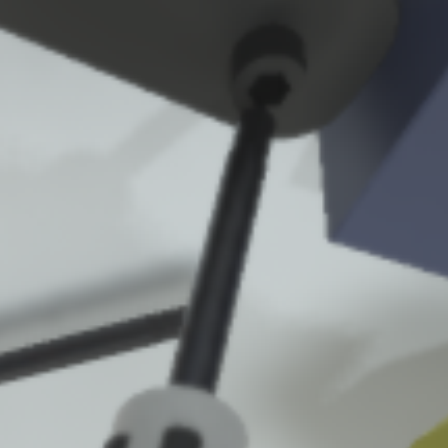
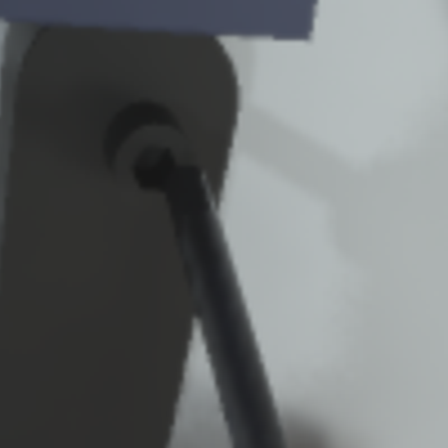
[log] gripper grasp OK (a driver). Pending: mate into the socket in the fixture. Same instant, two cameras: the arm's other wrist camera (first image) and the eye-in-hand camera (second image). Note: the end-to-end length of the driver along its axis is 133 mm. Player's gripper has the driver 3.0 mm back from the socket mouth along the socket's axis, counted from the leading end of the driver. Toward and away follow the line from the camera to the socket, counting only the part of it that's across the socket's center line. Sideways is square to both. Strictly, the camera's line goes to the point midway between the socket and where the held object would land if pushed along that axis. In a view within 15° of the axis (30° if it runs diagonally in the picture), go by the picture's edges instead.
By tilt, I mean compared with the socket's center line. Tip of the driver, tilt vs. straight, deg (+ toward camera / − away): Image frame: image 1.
-6.4°
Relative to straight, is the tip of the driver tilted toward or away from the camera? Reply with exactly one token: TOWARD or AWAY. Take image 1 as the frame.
AWAY
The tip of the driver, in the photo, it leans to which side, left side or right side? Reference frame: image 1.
right
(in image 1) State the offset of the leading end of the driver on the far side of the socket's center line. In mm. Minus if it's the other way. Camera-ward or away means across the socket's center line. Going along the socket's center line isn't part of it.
2.8
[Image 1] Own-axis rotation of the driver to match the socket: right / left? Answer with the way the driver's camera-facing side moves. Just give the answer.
right
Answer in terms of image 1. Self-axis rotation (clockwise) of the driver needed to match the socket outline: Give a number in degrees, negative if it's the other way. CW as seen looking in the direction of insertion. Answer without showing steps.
9.8
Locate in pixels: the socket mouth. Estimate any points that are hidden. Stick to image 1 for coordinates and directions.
(269, 90)
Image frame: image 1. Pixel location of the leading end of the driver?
(256, 122)
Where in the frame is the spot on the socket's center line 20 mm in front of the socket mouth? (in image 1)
(274, 182)
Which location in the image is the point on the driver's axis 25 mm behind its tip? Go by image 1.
(230, 226)
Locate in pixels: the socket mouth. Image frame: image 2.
(154, 168)
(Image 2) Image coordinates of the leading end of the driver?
(185, 182)
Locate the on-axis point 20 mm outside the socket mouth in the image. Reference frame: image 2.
(187, 238)
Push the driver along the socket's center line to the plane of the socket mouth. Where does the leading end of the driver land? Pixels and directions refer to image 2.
(180, 172)
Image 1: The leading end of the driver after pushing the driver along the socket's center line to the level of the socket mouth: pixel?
(255, 109)
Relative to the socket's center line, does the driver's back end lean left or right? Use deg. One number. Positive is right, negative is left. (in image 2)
-6.6
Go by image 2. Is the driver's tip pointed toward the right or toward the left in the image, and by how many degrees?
Toward the right, 6.6°
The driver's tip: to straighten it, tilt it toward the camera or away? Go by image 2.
Away, by 9.1°.
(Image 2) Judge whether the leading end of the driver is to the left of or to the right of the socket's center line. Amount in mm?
right, 2.7 mm
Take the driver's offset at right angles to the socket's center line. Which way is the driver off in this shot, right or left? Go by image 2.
It's off to the right.
